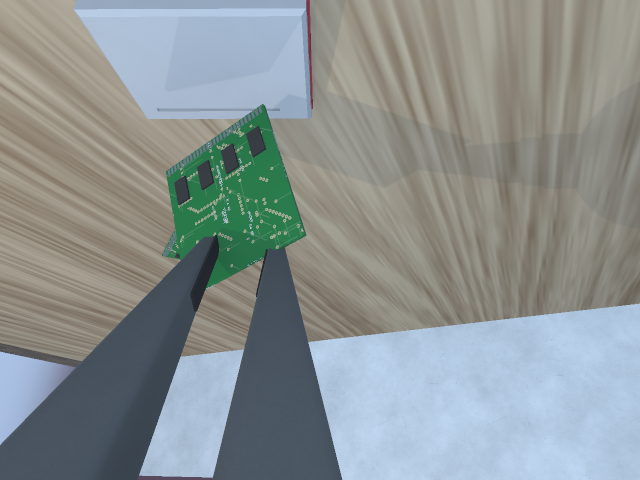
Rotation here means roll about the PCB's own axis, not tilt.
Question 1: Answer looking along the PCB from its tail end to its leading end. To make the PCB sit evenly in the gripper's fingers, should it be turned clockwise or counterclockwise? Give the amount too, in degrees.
clockwise, 28°
